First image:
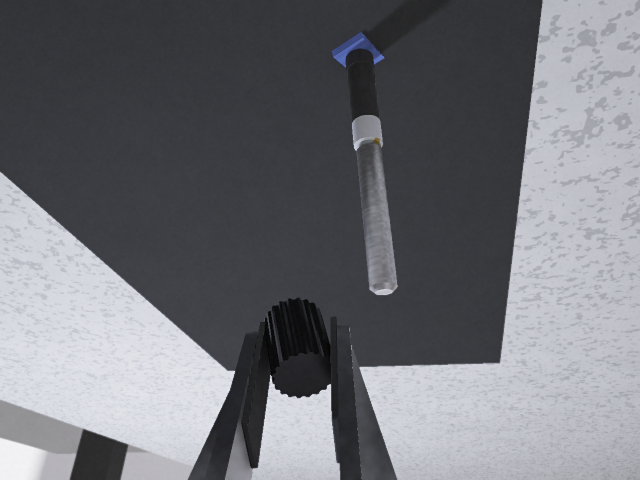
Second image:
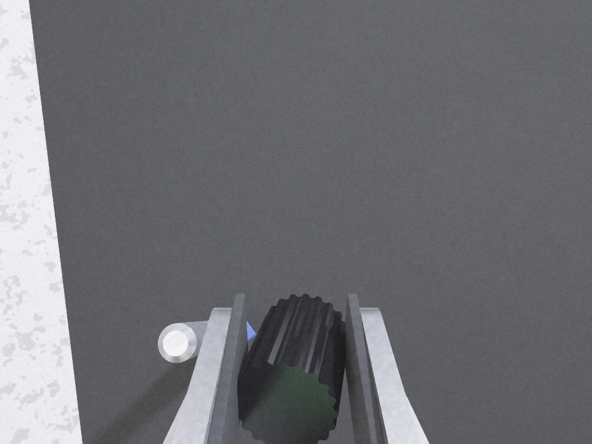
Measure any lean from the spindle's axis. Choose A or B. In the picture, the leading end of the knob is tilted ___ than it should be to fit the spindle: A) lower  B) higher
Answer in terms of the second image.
B

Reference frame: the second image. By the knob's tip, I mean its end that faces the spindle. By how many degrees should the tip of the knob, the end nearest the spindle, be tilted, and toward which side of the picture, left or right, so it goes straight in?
10° to the left

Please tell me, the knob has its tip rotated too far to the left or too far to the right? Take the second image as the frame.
Too far to the right.

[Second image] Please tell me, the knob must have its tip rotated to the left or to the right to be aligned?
To the left.

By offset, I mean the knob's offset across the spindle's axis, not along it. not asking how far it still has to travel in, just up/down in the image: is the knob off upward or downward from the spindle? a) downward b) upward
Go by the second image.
b

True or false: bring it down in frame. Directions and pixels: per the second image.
True

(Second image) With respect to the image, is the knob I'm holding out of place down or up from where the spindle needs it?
up

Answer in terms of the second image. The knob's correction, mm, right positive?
-25.2 mm
